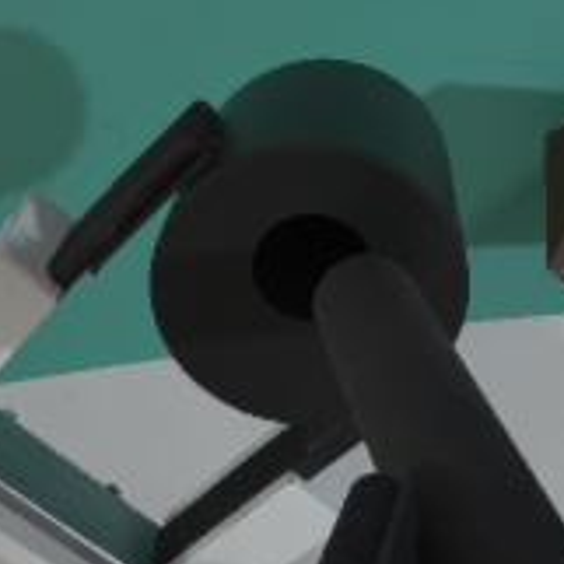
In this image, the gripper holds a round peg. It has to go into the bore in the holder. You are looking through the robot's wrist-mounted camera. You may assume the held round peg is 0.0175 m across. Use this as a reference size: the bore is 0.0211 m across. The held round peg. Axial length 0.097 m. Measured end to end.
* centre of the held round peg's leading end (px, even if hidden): (361, 296)
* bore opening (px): (311, 268)
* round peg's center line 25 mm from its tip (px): (396, 364)
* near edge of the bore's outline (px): (314, 213)
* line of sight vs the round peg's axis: 27°
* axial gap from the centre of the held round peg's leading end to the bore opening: 5 mm
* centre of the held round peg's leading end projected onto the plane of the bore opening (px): (362, 283)
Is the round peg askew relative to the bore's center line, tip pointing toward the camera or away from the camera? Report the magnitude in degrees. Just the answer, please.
away, 5°
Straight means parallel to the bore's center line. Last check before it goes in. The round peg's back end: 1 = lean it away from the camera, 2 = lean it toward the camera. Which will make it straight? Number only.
1
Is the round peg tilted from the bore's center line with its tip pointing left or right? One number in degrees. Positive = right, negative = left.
-12
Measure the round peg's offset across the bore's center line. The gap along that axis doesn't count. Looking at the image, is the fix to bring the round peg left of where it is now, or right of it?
The fix is to bring it left.
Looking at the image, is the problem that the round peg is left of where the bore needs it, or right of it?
It's right of it.
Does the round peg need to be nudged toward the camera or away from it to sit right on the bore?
Toward it
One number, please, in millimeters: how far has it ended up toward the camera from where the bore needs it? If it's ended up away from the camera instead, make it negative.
-2 mm
